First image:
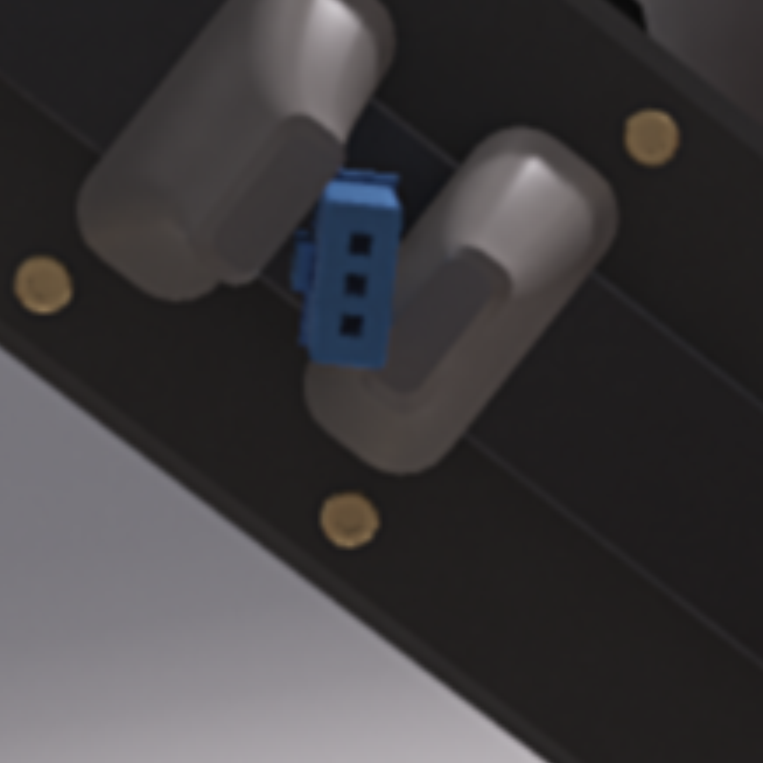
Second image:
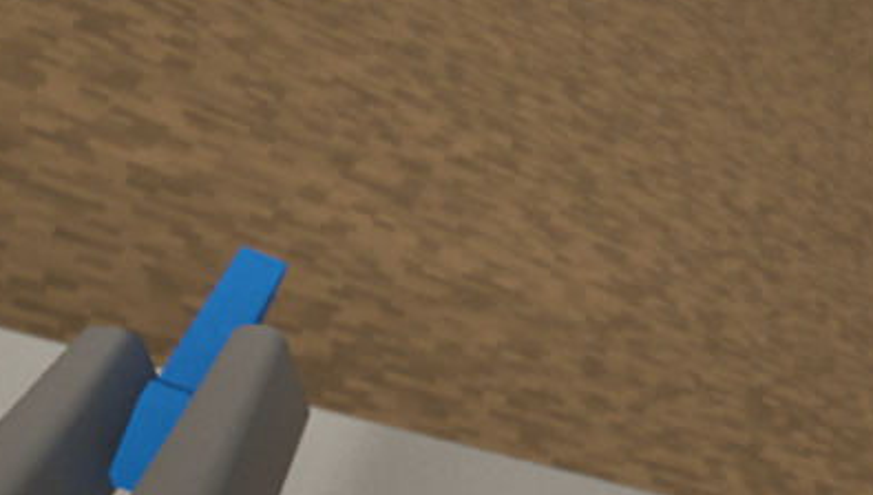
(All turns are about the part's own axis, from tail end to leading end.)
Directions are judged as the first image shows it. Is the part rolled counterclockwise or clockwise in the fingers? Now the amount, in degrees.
counterclockwise, 32 degrees
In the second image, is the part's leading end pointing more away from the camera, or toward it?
away
